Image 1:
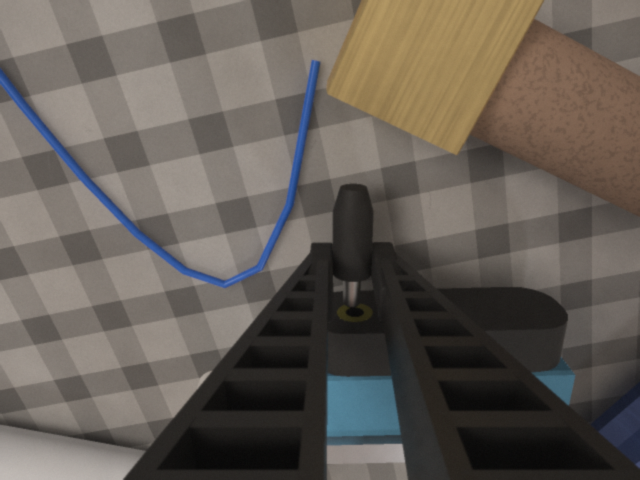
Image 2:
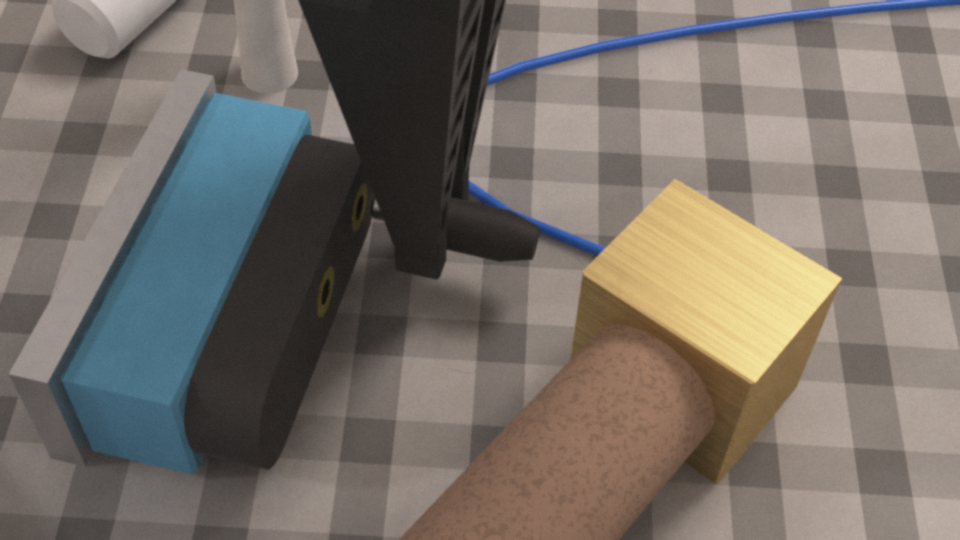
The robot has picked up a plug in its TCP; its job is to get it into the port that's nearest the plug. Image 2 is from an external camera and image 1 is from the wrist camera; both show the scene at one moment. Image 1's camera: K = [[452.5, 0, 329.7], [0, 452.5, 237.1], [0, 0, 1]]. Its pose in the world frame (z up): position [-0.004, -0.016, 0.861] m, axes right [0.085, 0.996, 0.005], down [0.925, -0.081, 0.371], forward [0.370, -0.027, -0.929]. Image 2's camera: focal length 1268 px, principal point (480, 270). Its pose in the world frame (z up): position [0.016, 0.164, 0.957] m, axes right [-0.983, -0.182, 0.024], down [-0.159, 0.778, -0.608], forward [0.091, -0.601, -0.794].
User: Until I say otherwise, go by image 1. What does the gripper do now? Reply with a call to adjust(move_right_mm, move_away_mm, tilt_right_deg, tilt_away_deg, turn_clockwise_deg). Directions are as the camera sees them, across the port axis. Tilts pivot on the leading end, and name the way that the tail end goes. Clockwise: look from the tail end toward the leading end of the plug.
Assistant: adjust(1.0, 0.2, -1, 0, 0)
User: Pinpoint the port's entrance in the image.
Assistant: (354, 312)
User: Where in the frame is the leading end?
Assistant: (351, 304)
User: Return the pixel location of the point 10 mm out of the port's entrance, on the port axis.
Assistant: (354, 284)
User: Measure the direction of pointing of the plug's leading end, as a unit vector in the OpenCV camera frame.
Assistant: [0.00, 0.93, 0.37]
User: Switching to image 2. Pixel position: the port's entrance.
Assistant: (359, 207)
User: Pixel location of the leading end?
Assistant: (372, 206)
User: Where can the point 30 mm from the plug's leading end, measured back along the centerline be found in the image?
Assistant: (501, 235)
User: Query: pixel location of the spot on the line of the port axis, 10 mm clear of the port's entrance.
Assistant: (402, 216)
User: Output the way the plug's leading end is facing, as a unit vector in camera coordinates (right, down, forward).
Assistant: [-0.96, -0.22, 0.14]
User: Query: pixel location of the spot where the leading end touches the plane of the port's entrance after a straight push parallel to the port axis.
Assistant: (360, 203)
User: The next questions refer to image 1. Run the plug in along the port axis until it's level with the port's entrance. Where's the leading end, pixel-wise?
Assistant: (351, 312)
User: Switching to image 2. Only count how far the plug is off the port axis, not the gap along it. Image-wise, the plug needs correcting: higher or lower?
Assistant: Lower
